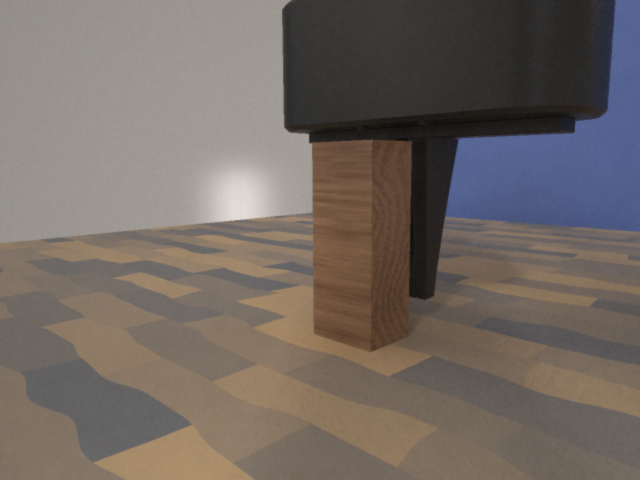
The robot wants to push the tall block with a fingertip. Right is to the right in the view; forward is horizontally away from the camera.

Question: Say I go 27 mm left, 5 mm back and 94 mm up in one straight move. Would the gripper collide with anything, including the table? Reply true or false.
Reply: false
